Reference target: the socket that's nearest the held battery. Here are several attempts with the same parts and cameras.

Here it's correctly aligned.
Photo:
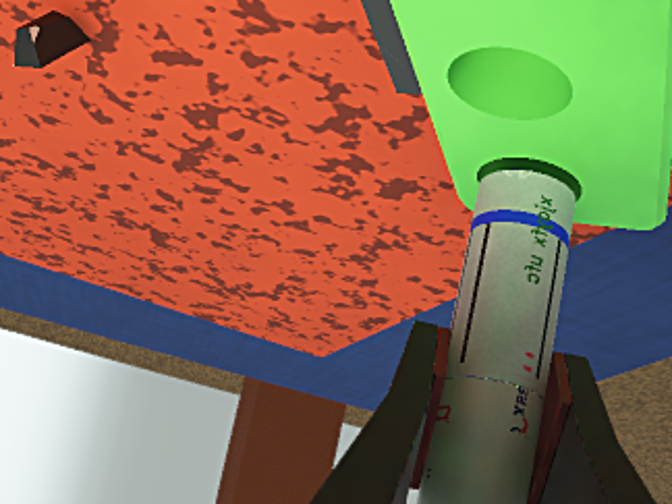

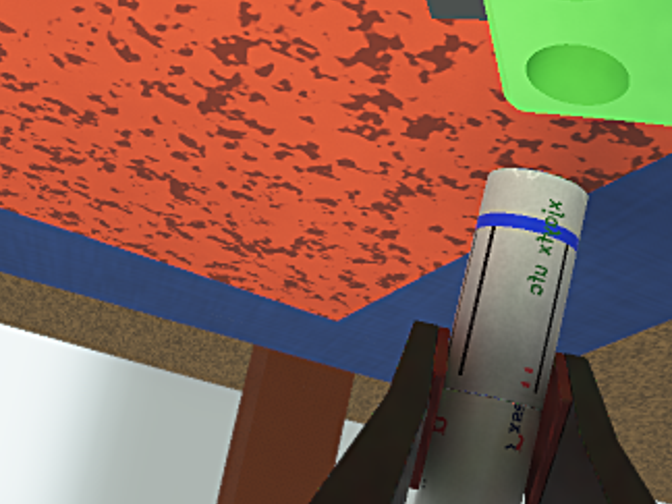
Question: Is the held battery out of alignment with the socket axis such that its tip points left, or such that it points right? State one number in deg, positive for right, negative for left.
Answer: 2.6
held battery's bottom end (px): (538, 185)

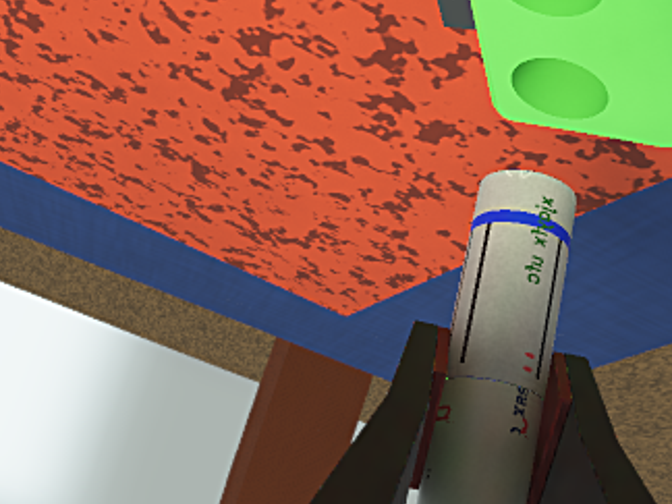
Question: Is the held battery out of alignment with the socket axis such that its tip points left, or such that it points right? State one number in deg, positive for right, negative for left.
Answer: -5.6
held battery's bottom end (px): (528, 192)

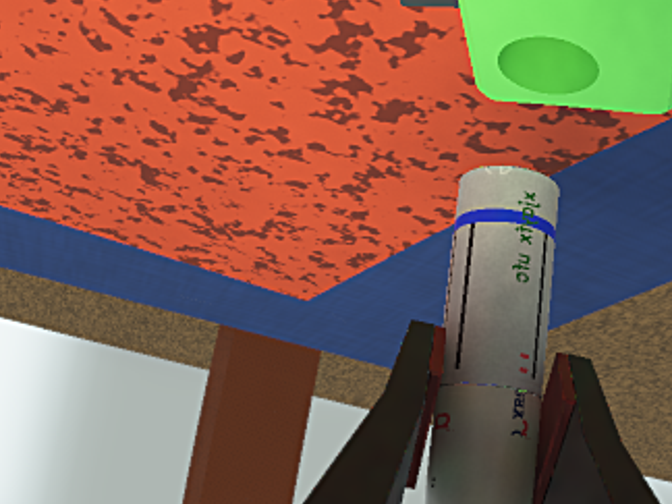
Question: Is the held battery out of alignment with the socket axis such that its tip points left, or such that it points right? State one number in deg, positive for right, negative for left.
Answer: -3.0
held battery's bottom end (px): (509, 185)

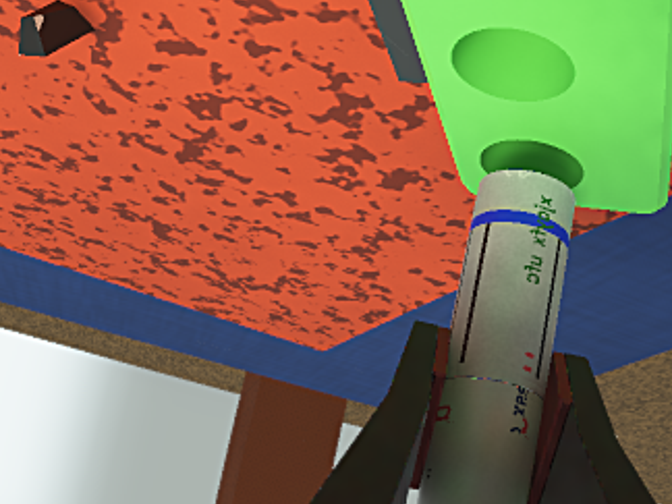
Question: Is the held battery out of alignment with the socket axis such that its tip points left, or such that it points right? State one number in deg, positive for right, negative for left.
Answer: -0.1
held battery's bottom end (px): (527, 192)

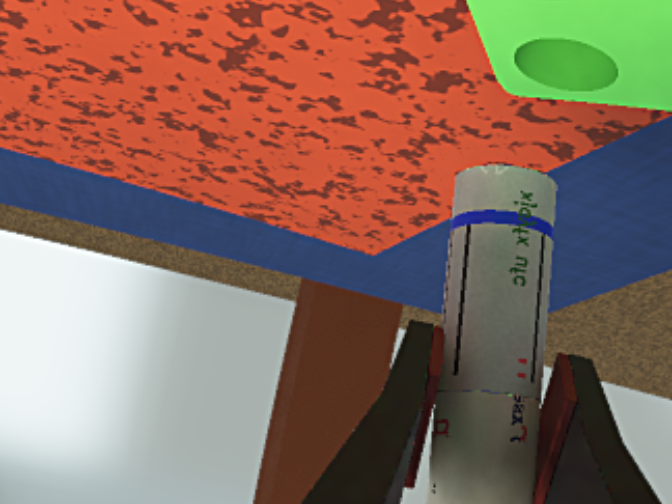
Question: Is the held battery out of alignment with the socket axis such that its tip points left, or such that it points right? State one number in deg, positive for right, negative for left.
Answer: -6.0
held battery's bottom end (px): (506, 181)

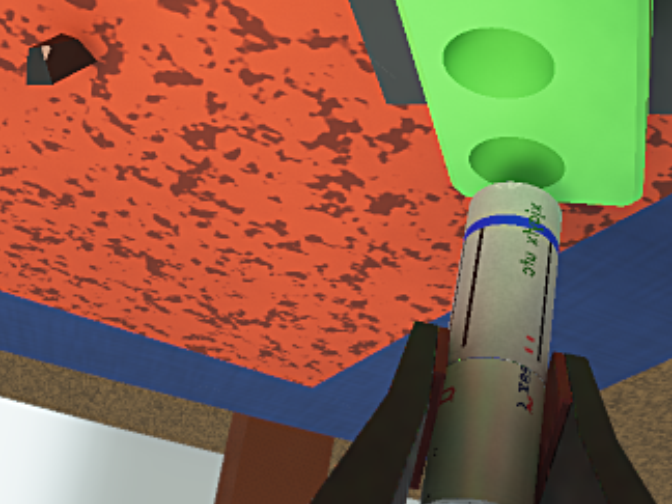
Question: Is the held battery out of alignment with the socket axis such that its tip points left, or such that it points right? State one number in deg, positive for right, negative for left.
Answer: -0.2
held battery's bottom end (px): (515, 211)

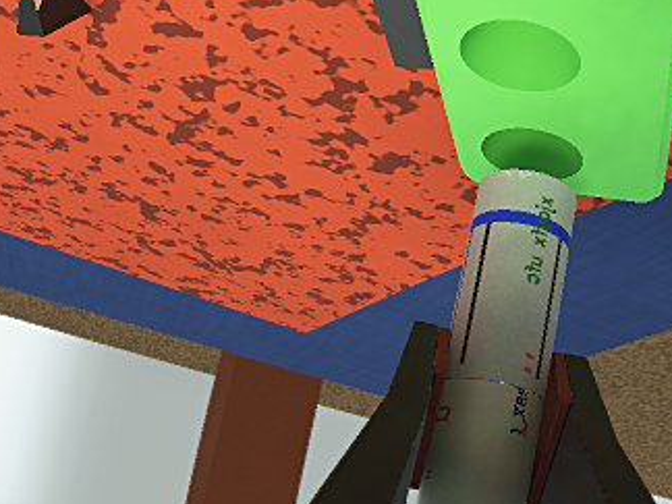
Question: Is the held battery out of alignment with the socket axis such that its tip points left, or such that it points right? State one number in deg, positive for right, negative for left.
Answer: 0.0
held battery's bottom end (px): (528, 191)
